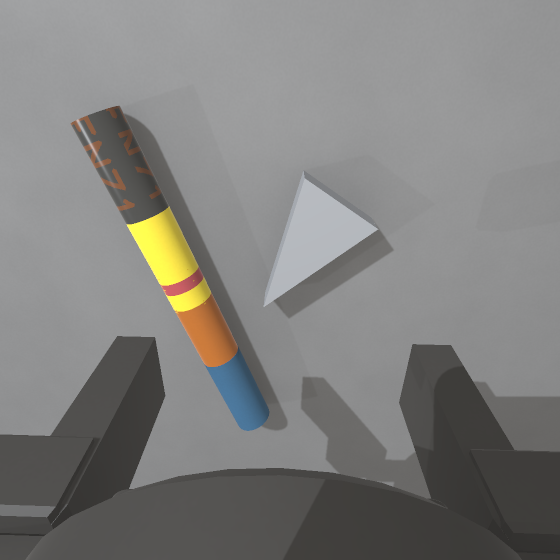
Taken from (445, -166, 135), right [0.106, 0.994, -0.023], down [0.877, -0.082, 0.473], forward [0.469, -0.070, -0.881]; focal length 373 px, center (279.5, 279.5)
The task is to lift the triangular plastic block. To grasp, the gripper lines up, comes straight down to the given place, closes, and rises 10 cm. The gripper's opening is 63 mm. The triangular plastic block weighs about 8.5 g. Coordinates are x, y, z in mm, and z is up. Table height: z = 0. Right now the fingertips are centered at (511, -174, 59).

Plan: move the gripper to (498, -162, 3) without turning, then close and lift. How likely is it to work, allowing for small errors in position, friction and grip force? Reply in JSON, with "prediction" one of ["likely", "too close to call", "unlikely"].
{"prediction": "likely"}
